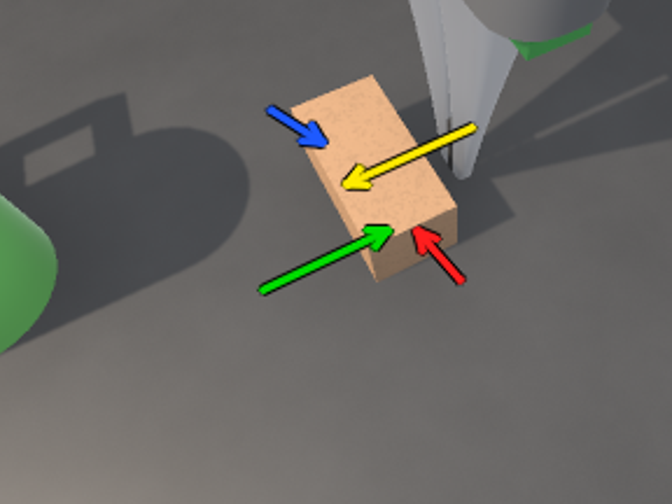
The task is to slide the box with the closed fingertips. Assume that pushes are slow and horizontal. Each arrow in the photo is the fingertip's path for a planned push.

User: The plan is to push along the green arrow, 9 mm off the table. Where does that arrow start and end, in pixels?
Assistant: From (262, 290) to (387, 230)

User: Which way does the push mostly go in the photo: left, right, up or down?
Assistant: right

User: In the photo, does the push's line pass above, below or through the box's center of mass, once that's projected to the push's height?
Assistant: Below it

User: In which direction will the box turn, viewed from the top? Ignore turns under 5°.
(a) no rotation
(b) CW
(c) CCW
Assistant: c
